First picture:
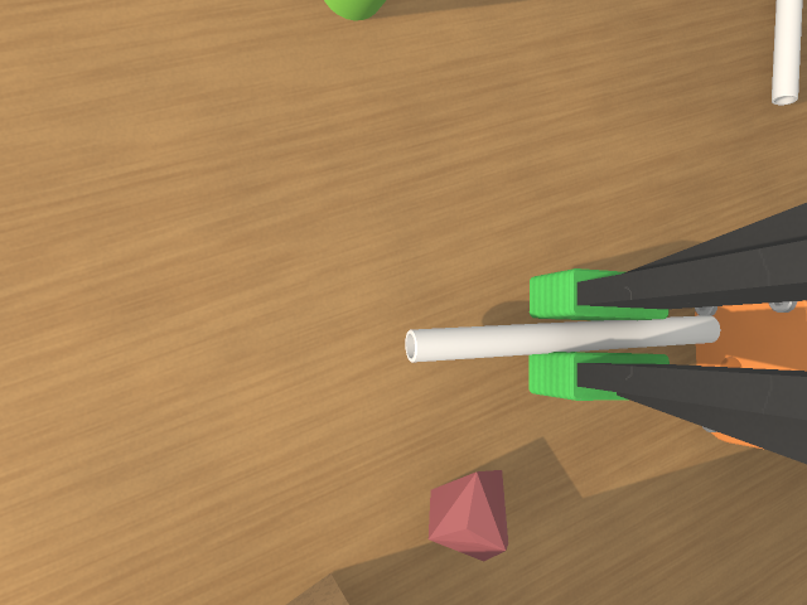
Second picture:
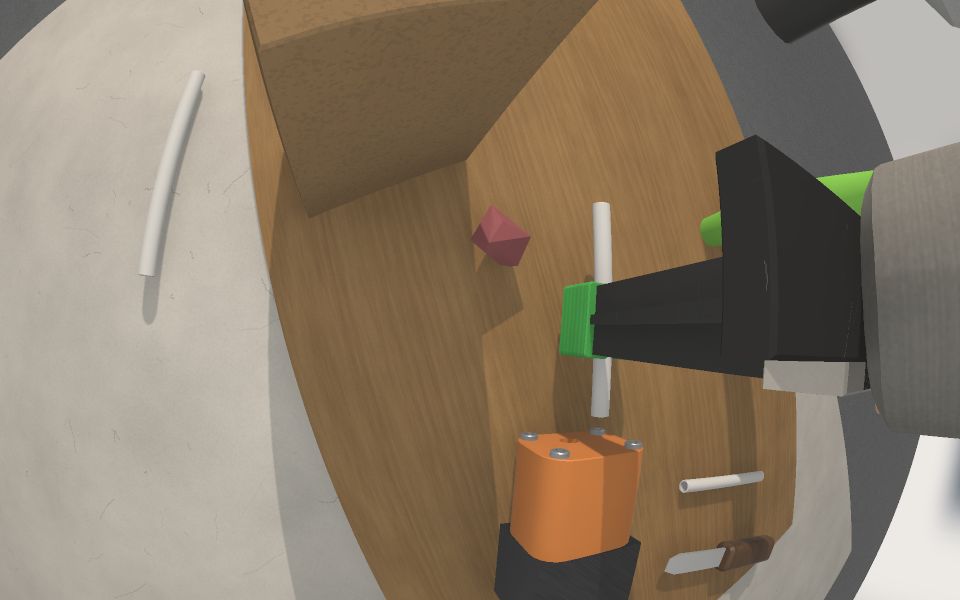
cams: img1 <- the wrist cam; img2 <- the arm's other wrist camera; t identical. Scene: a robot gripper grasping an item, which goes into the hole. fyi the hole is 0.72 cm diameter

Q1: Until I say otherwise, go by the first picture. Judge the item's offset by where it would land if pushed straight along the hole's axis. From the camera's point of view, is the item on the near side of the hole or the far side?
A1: The near side.
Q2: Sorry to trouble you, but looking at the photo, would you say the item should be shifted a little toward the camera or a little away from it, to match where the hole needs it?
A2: away
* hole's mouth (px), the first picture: [731, 370]
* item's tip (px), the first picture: [709, 329]
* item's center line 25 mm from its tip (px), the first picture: [627, 333]
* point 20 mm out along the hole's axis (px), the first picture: [668, 372]
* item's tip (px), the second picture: [599, 415]
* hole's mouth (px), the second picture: [568, 440]
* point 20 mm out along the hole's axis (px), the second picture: [573, 388]
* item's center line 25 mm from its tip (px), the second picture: [602, 349]
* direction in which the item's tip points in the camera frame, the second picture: [-0.02, 1.00, -0.07]
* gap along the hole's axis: 9.9 mm
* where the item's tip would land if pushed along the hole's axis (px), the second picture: [597, 440]
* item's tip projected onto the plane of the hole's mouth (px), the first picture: [739, 329]
